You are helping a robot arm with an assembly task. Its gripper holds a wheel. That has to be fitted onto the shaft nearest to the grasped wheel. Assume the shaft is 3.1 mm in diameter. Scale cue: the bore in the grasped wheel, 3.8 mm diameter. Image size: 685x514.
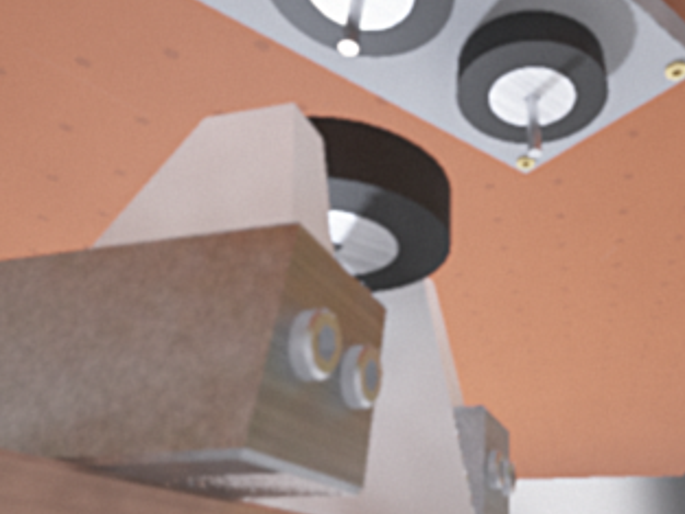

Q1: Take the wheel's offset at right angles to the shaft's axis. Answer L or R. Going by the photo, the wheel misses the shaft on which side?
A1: R
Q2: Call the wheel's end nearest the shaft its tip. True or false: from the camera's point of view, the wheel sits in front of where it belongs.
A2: False
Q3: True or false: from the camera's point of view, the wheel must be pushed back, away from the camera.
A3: False
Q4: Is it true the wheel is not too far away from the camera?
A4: No
